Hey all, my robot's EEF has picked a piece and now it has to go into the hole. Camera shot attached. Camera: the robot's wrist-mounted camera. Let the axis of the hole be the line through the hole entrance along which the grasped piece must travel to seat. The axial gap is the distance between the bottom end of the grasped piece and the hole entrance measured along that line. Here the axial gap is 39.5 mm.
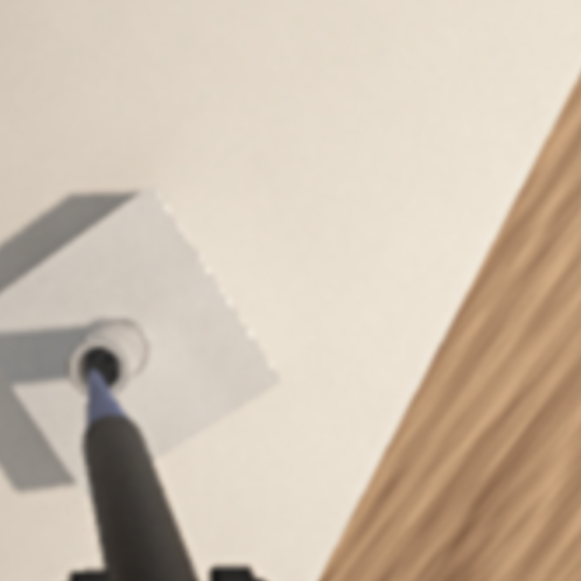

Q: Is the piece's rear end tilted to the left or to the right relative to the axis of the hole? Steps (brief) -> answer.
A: Tip at (93, 374)
50 mm back along its center line: (112, 443)
If it were straight, that would be at (57, 409)
The difference has a component of 54.1 px to the right
At about 4.96 px/mm, that's 54.1 / 4.96 = 10.9 mm
Its rear end leans asin(10.9 / 50) = 13° that way, so its tip points to the left
Final answer: Right
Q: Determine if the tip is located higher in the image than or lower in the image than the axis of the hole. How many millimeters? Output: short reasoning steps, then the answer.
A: Tip at (93, 374), hole at (98, 368)
Gap along the axis ≈ 39.5 mm
Pushed straight in, it lands at (111, 355)
Its miss has a component of 13.6 px toward the top of the picture
Scale that way ≈ 3.28 px/mm
Offset = 13.6 / 3.28 = 4.1 mm
Final answer: Higher, 4.1 mm
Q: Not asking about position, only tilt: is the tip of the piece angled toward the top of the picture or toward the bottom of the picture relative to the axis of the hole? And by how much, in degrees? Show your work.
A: Tip at (93, 374)
50 mm back along its center line: (112, 443)
If it were straight, that would be at (57, 409)
The difference has a component of 33.9 px toward the bottom of the picture
At about 4.91 px/mm, that's 33.9 / 4.91 = 6.9 mm
Its rear end leans asin(6.9 / 50) = 8° that way, so its tip points toward the top of the picture
Final answer: Up, 8 deg
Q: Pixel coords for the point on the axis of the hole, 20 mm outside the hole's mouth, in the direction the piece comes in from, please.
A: (89, 378)
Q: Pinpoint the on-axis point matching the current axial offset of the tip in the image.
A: (78, 389)
